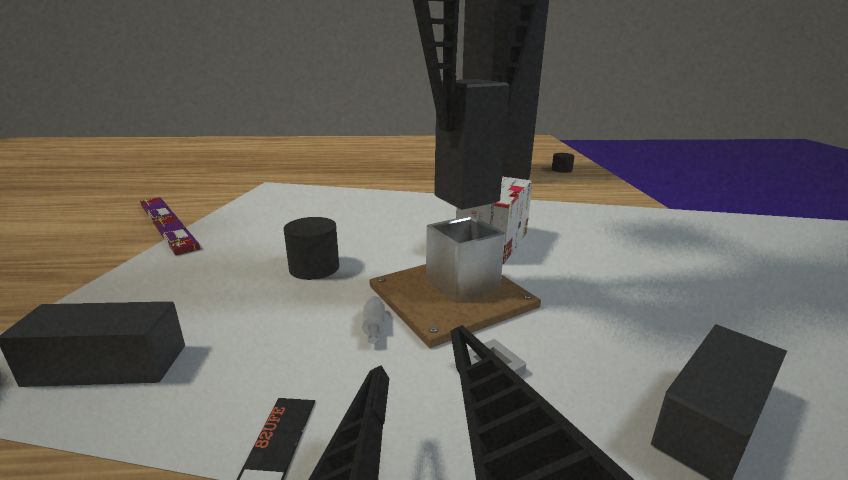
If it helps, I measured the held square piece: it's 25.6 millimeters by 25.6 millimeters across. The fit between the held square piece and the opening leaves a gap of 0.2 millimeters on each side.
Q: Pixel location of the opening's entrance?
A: (465, 229)

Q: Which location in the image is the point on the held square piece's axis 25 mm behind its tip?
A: (468, 154)

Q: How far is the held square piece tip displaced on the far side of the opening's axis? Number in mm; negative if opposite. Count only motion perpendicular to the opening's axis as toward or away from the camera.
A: -0.1

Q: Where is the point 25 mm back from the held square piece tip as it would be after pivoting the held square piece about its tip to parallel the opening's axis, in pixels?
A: (468, 154)

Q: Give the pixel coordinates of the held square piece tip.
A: (466, 199)

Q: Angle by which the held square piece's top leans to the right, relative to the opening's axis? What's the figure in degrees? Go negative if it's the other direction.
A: 0

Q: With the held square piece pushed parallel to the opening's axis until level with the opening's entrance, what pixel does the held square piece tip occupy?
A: (465, 229)

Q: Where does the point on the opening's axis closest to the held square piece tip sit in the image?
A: (466, 199)

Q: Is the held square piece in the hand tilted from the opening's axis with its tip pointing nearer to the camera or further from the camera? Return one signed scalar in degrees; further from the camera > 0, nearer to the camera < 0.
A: 0

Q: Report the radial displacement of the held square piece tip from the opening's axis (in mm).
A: 0.1
